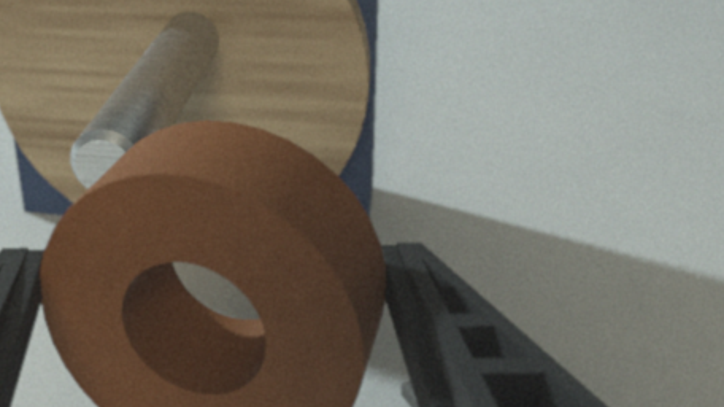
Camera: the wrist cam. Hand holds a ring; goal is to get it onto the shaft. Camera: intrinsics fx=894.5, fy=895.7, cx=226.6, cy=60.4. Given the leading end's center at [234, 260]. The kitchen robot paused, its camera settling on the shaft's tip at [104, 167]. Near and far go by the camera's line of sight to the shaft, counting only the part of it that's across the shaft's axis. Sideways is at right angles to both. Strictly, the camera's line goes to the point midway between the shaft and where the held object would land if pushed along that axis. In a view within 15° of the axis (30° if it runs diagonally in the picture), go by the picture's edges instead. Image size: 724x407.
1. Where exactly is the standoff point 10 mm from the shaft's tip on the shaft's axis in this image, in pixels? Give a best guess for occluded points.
[84, 196]
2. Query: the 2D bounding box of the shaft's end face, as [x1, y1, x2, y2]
[75, 140, 133, 194]
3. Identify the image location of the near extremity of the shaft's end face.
[115, 144]
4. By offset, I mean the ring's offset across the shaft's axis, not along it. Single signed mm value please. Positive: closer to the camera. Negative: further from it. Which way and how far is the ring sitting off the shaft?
25
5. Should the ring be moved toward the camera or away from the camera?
away from the camera
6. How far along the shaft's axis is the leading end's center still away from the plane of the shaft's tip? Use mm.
41 mm
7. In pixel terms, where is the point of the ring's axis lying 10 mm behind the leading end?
[205, 307]
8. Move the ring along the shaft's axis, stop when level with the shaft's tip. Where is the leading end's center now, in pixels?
[282, 118]
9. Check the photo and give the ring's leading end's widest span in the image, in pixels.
310
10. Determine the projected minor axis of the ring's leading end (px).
245
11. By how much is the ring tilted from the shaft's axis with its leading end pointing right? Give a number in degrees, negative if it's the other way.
8
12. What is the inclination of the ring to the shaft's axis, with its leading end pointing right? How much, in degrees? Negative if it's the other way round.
8
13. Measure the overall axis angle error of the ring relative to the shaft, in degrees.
8
